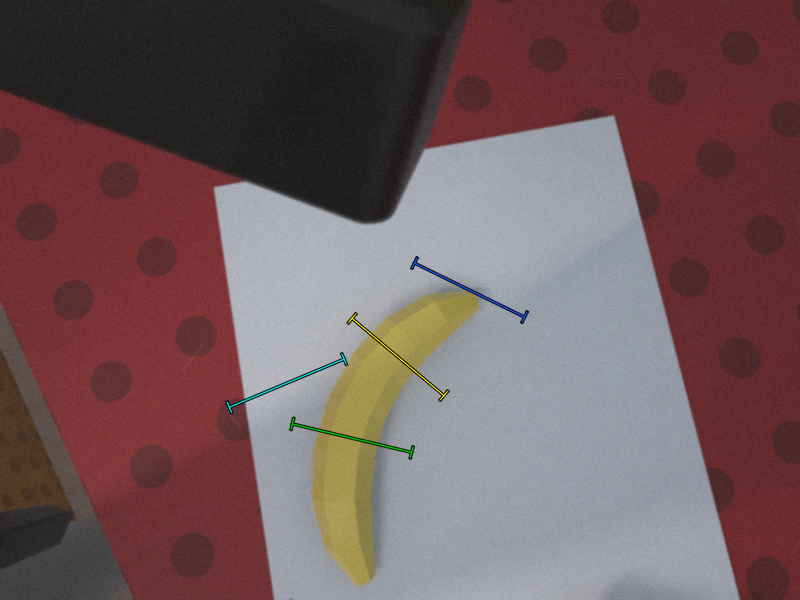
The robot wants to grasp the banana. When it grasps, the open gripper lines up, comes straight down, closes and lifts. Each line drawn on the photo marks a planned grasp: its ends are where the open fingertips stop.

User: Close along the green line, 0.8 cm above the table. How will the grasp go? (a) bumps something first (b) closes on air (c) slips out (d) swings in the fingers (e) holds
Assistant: e
